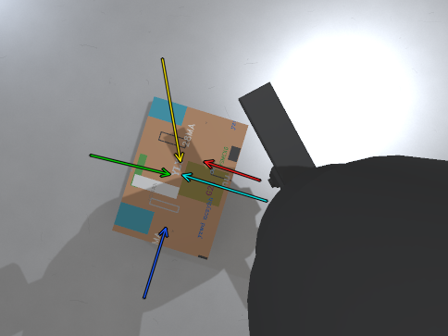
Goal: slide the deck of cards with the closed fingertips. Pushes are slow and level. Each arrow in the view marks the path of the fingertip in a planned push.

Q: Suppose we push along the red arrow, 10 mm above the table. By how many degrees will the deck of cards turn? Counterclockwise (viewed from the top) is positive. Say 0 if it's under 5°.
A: 27
